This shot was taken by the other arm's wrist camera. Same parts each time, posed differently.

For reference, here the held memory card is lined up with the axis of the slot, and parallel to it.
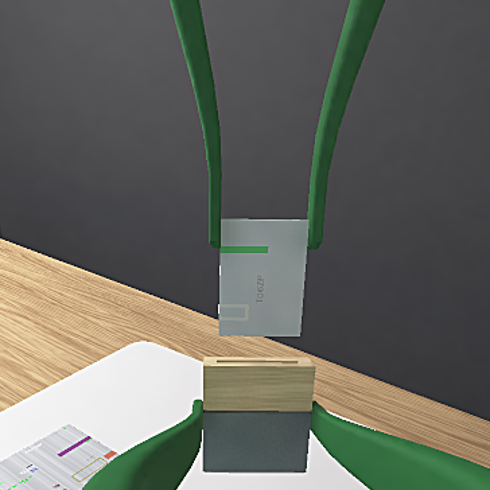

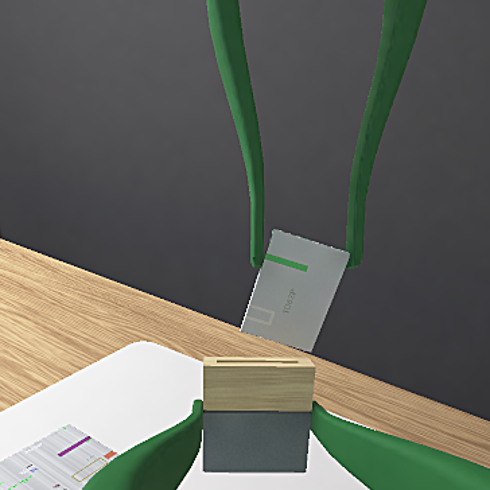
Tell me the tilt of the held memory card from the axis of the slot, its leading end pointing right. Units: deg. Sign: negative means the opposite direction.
-16

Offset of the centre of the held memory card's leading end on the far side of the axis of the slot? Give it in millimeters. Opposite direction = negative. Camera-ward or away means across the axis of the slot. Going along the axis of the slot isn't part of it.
12.6

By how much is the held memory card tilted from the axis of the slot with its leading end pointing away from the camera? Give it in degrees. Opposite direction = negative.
3

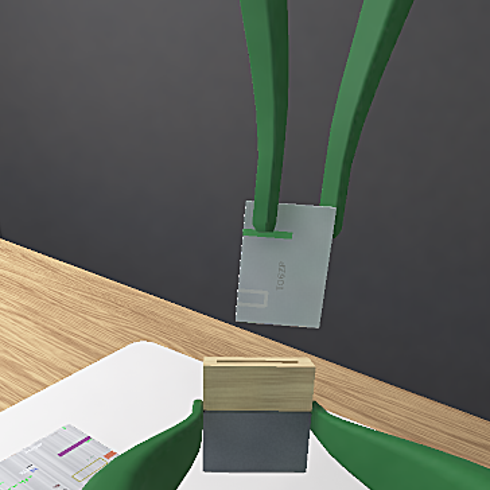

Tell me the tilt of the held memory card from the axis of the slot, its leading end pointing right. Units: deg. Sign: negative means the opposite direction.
-3

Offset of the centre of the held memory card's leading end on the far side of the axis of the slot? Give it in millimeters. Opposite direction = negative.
-2.2

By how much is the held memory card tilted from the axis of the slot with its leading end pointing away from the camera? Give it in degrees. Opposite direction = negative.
-2

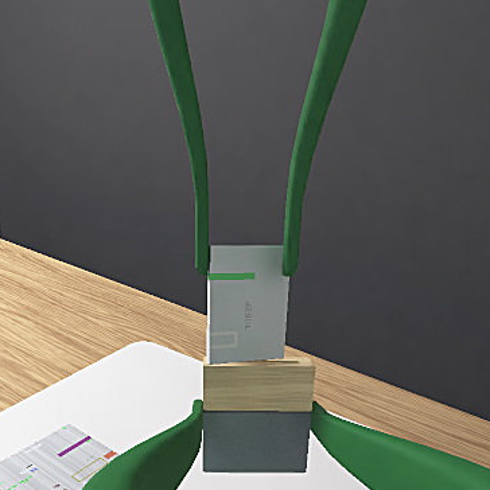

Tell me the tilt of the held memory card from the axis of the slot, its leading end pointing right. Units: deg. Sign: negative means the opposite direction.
0

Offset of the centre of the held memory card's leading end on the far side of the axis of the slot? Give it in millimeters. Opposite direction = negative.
-3.8

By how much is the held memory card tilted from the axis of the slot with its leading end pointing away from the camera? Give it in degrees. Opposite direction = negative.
0

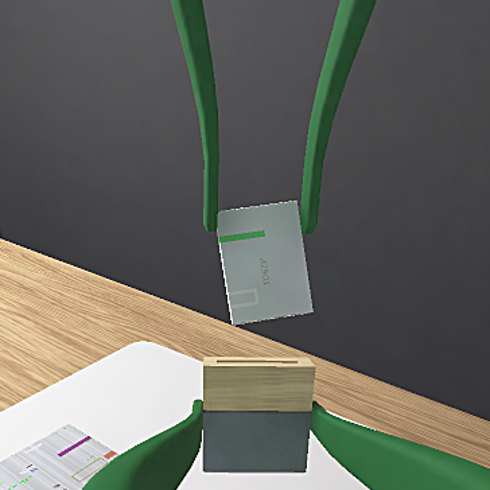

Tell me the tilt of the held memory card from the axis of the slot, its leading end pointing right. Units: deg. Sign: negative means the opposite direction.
12

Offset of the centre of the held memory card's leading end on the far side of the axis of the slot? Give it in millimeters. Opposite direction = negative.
0.7

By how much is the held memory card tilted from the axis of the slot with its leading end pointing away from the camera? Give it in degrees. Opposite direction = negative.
-14

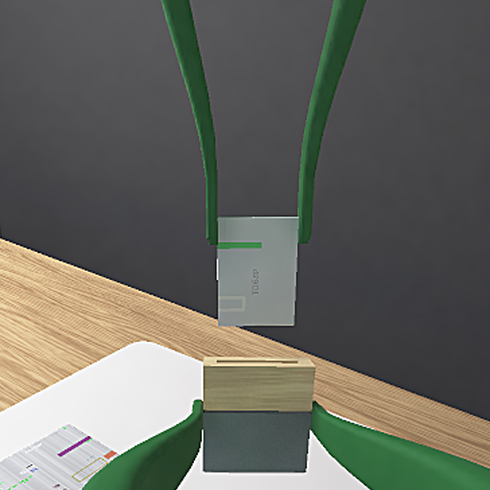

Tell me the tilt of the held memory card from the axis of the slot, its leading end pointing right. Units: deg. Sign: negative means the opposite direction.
1

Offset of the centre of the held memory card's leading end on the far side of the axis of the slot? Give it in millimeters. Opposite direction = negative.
11.6

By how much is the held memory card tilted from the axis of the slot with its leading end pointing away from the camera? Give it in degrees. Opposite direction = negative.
-1

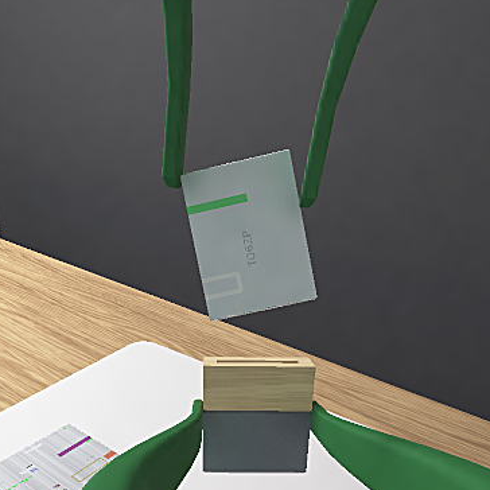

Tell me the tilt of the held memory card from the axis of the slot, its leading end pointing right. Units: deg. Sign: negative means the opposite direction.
14

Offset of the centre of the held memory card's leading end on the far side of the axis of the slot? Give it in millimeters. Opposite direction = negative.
-33.1

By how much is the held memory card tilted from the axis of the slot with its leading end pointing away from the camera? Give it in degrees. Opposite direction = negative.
-15

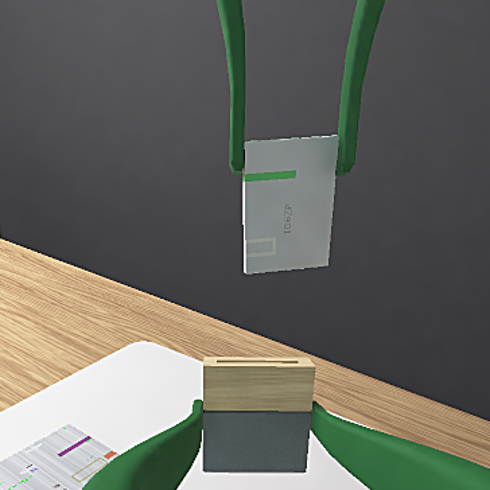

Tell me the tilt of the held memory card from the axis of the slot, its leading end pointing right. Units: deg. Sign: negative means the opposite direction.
2

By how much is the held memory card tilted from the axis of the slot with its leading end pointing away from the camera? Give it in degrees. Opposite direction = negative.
13
